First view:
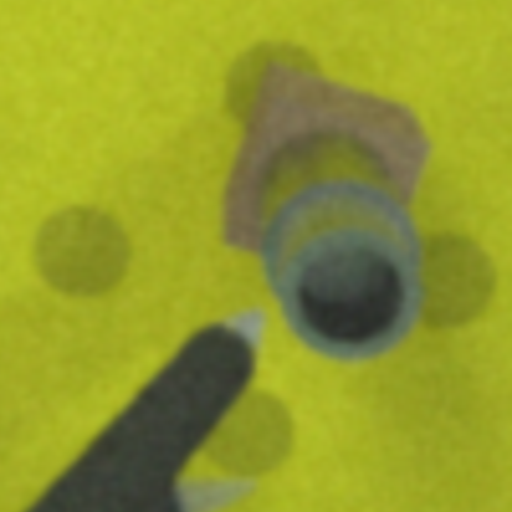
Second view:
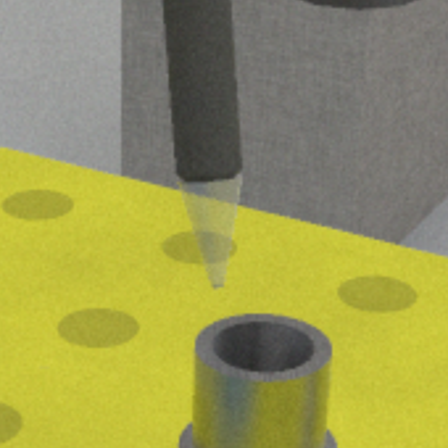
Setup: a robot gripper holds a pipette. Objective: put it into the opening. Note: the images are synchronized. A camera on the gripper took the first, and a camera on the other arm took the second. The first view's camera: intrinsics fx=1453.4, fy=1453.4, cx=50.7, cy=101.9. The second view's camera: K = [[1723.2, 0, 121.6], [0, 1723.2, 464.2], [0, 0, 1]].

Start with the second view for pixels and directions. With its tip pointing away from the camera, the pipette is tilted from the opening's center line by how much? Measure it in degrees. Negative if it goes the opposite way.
-16.7
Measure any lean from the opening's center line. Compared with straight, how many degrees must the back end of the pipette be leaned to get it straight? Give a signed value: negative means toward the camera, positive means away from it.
-16.7°
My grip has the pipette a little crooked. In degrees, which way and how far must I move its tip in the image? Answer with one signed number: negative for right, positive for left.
6.4°
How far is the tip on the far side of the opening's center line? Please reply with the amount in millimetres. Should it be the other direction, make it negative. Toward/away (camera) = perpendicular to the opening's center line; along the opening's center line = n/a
11
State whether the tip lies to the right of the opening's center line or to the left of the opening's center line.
left
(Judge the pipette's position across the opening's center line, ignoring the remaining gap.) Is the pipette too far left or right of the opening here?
left
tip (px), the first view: (257, 316)
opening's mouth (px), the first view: (350, 295)
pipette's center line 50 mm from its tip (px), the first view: (126, 468)
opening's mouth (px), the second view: (263, 346)
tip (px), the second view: (217, 286)
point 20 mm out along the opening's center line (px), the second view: (270, 218)
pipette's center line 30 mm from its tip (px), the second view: (202, 79)
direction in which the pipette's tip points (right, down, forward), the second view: [0.09, 0.96, 0.28]
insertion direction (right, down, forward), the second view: [0.00, 0.83, 0.55]
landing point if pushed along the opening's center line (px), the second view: (216, 307)
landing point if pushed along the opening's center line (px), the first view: (256, 307)
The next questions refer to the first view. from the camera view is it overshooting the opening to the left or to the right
to the left
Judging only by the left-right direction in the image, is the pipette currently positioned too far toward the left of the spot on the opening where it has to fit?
Yes
